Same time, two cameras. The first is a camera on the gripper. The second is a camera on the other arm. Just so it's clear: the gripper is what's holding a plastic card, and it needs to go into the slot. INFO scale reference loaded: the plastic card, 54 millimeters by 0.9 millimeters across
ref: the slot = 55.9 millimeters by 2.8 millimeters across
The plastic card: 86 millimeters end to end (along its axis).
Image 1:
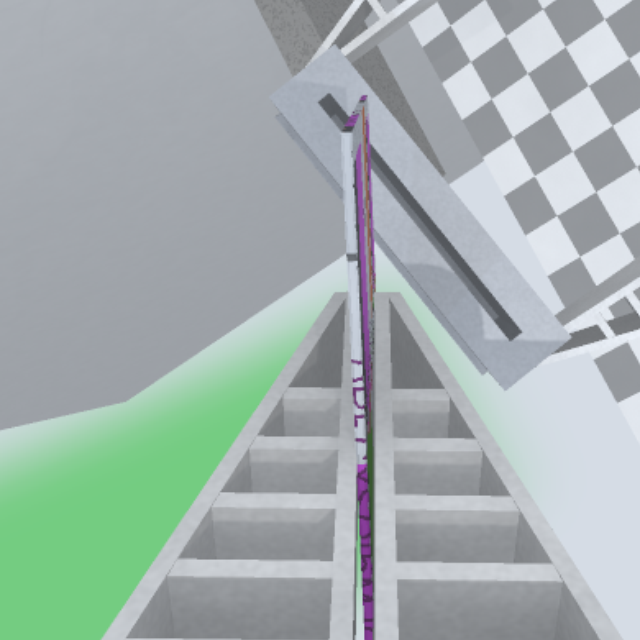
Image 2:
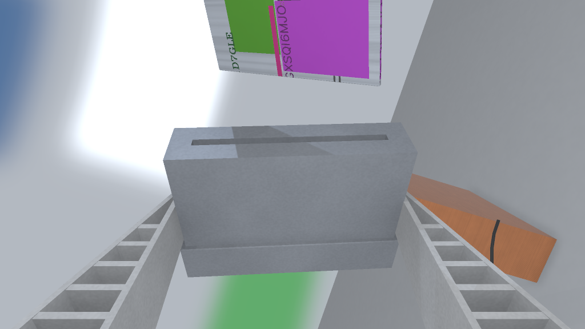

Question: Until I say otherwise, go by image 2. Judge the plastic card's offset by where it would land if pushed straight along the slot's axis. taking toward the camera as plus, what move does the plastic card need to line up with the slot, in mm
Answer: +11.0 mm

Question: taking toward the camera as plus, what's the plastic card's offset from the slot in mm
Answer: -11.0 mm

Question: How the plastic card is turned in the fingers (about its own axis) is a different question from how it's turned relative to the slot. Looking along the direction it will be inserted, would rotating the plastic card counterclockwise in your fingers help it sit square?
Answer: No

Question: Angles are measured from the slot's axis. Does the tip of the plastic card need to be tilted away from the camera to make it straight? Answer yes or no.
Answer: yes

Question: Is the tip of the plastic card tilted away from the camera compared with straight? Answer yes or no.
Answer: no

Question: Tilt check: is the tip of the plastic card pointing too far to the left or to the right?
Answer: right

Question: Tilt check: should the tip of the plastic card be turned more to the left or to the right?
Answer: left

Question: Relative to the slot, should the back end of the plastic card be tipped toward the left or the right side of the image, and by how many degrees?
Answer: Toward the right side, 7.3 degrees

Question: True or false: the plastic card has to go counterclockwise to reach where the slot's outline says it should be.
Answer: True.

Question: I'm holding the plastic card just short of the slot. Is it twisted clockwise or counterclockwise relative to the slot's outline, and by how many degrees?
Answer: Clockwise, 36.4 degrees.

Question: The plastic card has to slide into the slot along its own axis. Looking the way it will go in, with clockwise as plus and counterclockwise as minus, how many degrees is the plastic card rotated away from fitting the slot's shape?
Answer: +36.4°
